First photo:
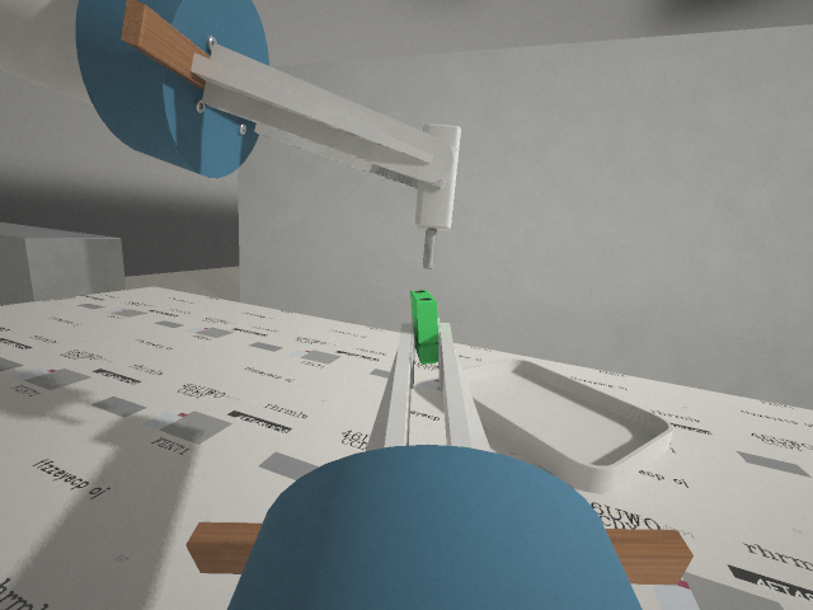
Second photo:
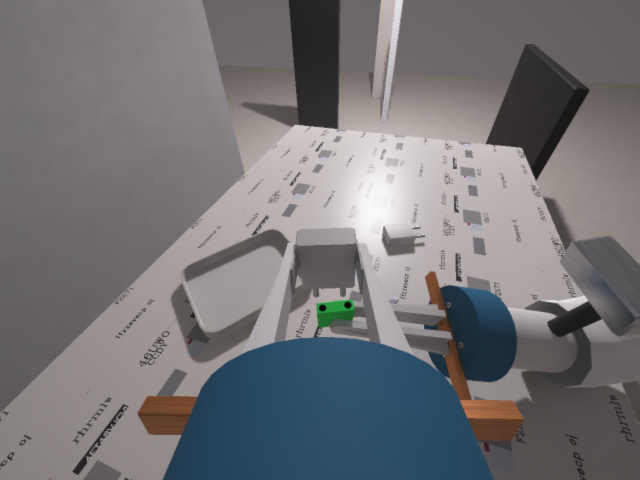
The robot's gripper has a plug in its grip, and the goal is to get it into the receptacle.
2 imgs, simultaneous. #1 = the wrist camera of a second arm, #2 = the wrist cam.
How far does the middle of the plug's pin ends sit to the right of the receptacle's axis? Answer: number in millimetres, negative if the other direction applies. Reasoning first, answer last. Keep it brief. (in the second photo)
Tip at (329, 295), receptacle at (335, 306)
Gap along the axis ≈ 12.5 mm
Pushed straight in, it lands at (329, 302)
Its miss has a component of 5.9 px to the left
Scale that way ≈ 1.34 px/mm
Offset = 5.9 / 1.34 = 4.4 mm
Final answer: -4.4
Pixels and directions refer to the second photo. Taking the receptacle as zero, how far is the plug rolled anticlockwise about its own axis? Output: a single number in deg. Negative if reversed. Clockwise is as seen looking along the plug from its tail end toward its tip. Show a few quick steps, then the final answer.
Across its tip, its midline runs from (313, 295) to (345, 294)
Matched to the receptacle, that would run from (313, 297) to (345, 293)
So it's rolled about 7° clockwise
Final answer: -7
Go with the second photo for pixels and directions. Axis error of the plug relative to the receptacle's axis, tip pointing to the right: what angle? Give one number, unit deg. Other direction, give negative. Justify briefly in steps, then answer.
Tip at (329, 295)
50 mm back along its center line: (326, 245)
If it were straight, that would be at (330, 255)
The difference has a component of 4.4 px to the left
At about 1.73 px/mm, that's 4.4 / 1.73 = 2.5 mm
Its tail end leans asin(2.5 / 50) = 3° that way, so its tip points to the right
Final answer: 3
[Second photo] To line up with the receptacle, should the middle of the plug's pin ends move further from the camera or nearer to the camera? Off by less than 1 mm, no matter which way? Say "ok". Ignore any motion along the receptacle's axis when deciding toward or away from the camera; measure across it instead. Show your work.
The second photo: tip at (329, 295), receptacle at (335, 306)
The first photo: tip at (427, 267), receptacle at (422, 295)
Let g be the gap along the axis, d the offset away from the second photo's camera, and s the offset to the right in the second photo
s ≈ -4.4 mm
In the second photo it looks 7.7 mm out along the axis: 0.41 g + 0.91 d + 0.02 s = 7.7
In the first photo it looks 13.1 mm out along the axis: 0.98 g - 0.01 d - 0.2 s = 13.1
Solving: g = 12.5 mm, d = 2.9 mm
Final answer: nearer
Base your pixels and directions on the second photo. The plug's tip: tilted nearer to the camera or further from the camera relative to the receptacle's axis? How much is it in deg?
nearer, 8°
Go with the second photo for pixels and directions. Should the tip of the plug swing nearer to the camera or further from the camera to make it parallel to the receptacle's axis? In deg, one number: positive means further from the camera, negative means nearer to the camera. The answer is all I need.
8
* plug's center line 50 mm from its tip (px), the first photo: (438, 154)
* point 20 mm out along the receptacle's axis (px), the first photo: (420, 252)
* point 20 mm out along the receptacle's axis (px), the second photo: (335, 294)
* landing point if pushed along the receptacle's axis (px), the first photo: (428, 293)
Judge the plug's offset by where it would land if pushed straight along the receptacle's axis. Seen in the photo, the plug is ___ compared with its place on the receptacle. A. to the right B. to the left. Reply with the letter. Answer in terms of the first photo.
A
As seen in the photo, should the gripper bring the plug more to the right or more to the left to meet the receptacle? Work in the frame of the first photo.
It should bring it more to the left.
